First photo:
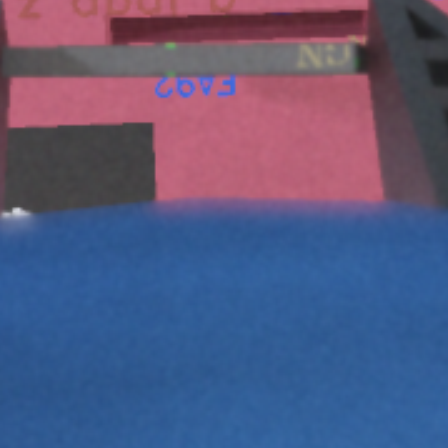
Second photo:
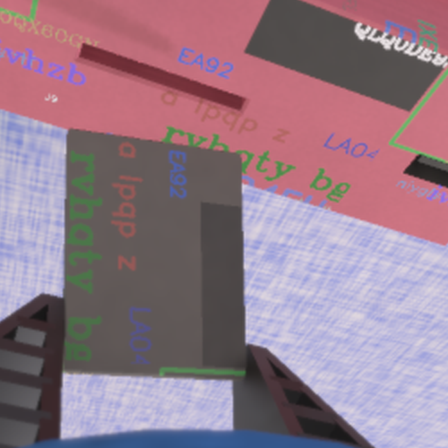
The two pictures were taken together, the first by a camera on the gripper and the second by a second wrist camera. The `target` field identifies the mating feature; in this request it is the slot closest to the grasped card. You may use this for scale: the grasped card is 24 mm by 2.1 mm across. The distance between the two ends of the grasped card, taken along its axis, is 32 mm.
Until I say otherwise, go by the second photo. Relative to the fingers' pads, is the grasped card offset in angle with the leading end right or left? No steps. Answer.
left

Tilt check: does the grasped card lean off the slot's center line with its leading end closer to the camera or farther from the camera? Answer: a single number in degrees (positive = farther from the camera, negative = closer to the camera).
-18

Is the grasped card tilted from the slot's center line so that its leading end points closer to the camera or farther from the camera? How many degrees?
closer, 18°

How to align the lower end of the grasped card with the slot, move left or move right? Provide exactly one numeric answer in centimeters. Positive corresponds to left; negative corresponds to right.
0.01

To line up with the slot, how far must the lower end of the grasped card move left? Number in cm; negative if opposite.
0.01

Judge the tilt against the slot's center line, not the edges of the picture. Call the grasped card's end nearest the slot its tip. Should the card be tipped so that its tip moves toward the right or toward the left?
Its tip should move toward the right.

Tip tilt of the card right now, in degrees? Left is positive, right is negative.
+7°

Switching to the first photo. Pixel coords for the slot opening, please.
[240, 28]

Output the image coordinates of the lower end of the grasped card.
[245, 64]

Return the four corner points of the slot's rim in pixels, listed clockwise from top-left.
[109, 19], [368, 10], [368, 37], [111, 46]

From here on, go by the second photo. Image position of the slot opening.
[164, 80]

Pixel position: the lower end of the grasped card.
[156, 143]

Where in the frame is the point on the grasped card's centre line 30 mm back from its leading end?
[156, 361]

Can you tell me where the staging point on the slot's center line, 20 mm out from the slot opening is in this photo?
[149, 186]

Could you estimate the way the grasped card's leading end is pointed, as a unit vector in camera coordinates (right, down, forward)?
[-0.02, -0.98, 0.19]

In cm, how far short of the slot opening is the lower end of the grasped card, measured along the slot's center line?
1.24 cm

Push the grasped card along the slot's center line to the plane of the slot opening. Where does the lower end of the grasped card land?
[164, 80]

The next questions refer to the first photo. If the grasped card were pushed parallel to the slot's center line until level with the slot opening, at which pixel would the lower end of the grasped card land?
[239, 29]
